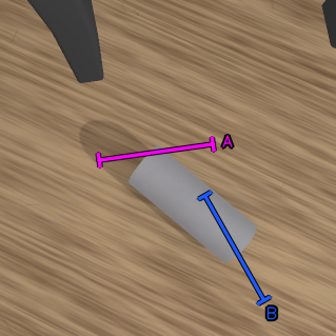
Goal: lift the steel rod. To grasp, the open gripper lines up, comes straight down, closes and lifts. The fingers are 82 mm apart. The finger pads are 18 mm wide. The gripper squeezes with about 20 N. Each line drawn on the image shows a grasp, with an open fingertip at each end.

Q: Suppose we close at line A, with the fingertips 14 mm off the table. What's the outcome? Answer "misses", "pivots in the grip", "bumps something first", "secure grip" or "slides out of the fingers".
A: slides out of the fingers
